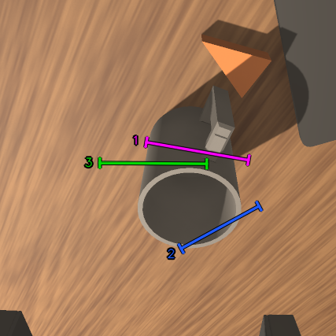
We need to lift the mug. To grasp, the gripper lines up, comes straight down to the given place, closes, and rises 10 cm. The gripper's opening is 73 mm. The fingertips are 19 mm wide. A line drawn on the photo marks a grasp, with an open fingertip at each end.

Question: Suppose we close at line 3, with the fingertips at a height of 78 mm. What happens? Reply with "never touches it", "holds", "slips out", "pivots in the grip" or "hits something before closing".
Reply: hits something before closing
